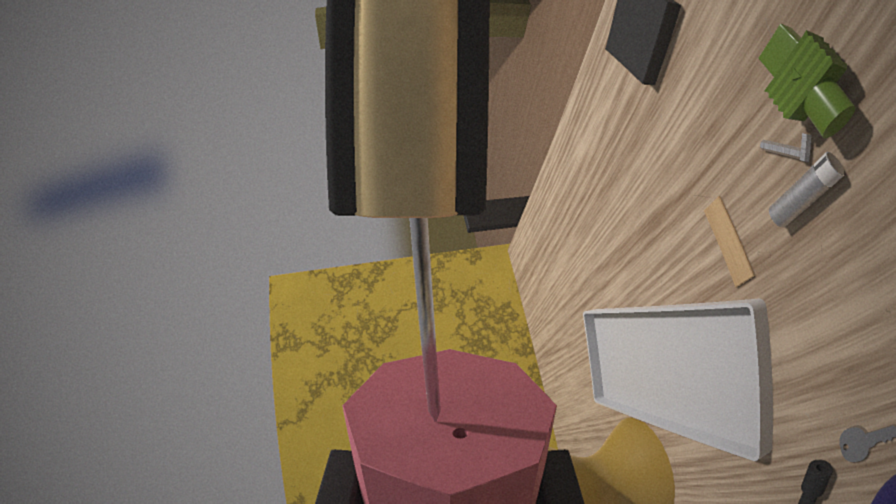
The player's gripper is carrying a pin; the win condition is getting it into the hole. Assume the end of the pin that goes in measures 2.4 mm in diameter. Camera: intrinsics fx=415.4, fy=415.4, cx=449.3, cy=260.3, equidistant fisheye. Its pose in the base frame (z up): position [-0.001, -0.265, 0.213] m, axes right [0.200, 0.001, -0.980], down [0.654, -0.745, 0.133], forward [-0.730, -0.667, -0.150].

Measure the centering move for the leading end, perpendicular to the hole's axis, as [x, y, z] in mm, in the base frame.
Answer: [3.7, 1.1, -3.9]

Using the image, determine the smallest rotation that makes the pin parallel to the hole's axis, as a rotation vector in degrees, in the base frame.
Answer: [-3, -1, 7]

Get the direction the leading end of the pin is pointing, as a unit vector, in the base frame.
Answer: [0.22, -0.97, 0.01]

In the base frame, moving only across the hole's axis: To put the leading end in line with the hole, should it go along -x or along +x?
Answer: +x

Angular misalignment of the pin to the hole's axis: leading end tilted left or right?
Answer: Right

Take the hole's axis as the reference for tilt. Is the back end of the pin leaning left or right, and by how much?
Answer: Left, 2.1°

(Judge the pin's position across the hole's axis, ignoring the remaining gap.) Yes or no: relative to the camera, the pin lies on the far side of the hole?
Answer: Yes

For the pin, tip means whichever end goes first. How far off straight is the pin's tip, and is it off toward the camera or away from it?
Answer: 7.8°, away from the camera

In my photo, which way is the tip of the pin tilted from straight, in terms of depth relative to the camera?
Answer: Away from the camera

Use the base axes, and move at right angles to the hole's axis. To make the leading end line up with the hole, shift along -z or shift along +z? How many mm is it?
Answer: 3.9 mm -z
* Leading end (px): [435, 421]
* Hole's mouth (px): [460, 433]
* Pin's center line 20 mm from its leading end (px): [428, 342]
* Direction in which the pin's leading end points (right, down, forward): [0.04, 0.87, 0.49]
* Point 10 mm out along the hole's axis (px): [461, 392]

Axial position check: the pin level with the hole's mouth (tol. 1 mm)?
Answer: Yes
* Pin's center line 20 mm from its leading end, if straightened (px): [433, 333]
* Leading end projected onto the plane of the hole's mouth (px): [435, 422]
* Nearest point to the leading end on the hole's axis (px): [460, 432]
